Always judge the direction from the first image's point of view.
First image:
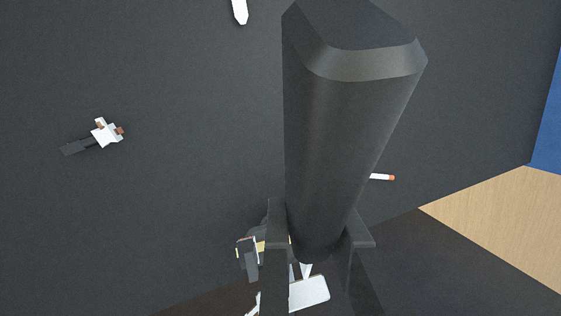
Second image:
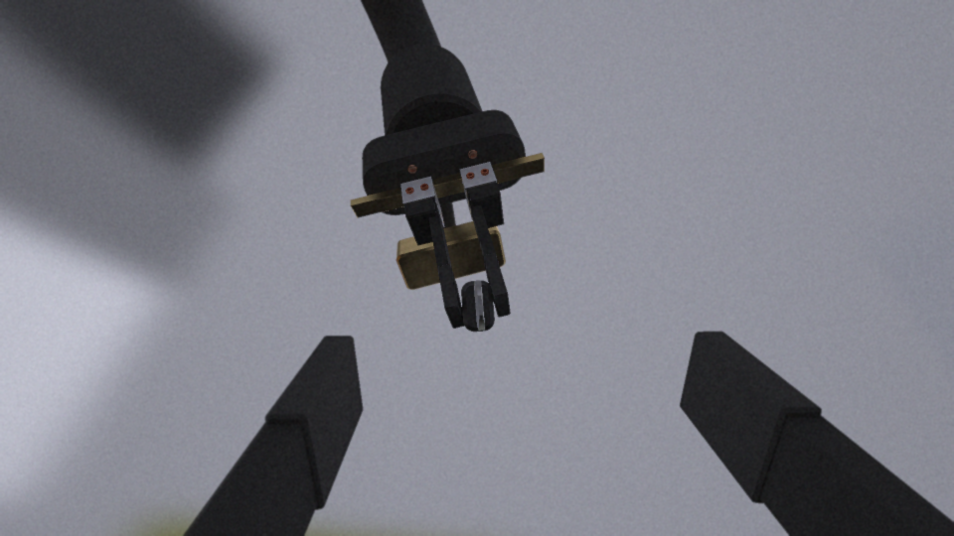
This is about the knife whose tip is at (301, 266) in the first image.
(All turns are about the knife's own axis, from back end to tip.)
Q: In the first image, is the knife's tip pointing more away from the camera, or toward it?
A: away
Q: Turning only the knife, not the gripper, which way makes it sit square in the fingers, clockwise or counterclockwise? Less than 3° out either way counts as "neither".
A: clockwise
